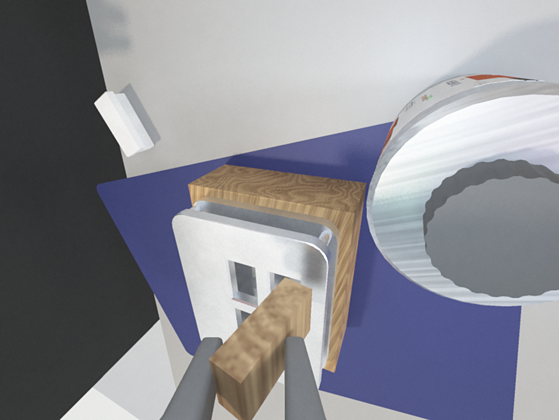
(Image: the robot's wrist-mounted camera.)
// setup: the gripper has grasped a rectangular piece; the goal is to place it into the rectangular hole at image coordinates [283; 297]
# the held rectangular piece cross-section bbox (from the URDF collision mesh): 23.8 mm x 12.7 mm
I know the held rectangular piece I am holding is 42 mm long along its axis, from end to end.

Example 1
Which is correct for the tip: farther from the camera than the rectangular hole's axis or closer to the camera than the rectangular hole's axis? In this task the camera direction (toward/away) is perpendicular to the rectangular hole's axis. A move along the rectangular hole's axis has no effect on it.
closer
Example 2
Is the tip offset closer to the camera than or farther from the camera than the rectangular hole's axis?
closer
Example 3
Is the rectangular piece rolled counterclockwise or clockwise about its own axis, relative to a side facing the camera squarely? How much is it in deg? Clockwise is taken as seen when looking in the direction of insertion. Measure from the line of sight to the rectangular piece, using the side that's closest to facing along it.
counterclockwise, 24°
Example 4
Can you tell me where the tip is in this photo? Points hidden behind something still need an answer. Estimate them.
x=297, y=304
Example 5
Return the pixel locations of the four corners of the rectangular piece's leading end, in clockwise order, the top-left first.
x=285, y=277, x=312, y=289, x=310, y=330, x=285, y=317
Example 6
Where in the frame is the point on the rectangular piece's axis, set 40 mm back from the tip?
x=233, y=387
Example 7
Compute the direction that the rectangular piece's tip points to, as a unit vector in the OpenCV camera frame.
[0.56, -0.40, 0.73]
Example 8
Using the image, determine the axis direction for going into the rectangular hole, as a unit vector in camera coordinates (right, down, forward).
[0.40, -0.44, 0.80]
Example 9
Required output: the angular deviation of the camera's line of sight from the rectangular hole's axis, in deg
51°
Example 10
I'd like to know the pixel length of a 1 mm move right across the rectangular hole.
2.0
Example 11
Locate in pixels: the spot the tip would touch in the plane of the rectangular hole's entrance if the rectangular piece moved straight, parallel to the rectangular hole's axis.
x=307, y=285
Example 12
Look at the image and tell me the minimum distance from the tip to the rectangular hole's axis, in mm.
18 mm
